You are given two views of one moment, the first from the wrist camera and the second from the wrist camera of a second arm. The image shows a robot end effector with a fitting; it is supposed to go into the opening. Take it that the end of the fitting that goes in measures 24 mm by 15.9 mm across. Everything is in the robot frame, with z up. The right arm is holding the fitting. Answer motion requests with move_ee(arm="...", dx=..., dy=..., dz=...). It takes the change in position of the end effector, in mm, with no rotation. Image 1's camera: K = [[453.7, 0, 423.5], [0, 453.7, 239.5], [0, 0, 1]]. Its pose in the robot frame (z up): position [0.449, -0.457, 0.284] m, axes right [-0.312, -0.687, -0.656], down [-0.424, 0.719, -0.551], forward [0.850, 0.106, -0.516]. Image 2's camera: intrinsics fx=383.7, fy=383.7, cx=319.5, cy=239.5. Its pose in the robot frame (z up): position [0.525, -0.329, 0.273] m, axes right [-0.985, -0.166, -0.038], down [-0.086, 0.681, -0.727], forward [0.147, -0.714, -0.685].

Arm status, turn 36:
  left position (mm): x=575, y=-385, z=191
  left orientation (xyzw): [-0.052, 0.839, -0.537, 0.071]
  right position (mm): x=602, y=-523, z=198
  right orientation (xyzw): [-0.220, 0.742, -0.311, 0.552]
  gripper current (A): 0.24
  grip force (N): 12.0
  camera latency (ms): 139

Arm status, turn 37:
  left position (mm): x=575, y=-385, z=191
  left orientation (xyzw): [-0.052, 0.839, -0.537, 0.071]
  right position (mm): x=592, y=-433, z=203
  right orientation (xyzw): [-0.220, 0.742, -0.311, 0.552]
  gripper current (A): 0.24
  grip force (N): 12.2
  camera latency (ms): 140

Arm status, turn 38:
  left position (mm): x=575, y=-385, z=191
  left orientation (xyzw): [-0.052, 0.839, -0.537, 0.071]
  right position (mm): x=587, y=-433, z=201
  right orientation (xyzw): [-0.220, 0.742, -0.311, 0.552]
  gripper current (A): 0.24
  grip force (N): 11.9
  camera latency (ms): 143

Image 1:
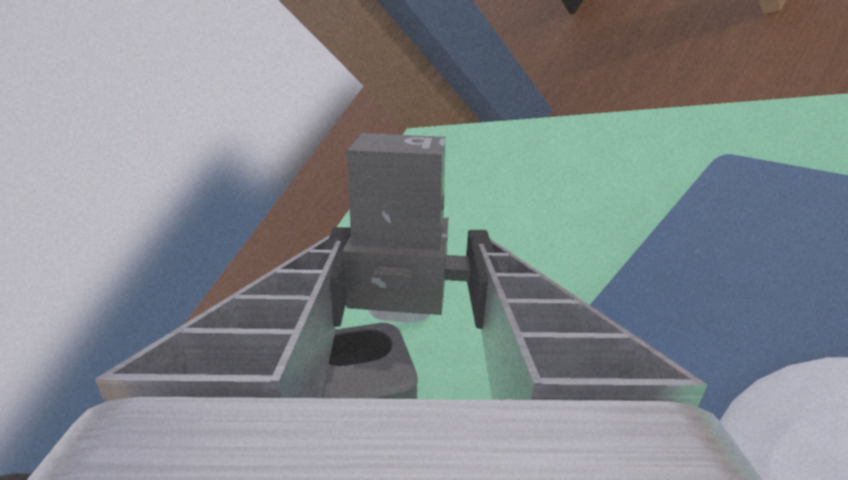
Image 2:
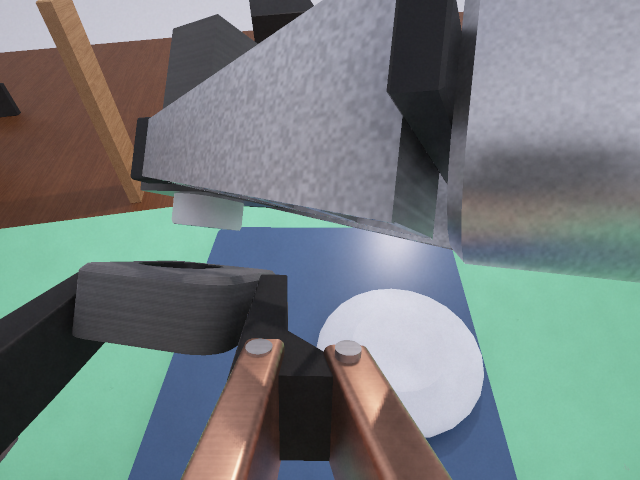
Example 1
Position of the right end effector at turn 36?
x=602, y=-523, z=198
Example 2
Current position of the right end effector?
x=587, y=-433, z=201
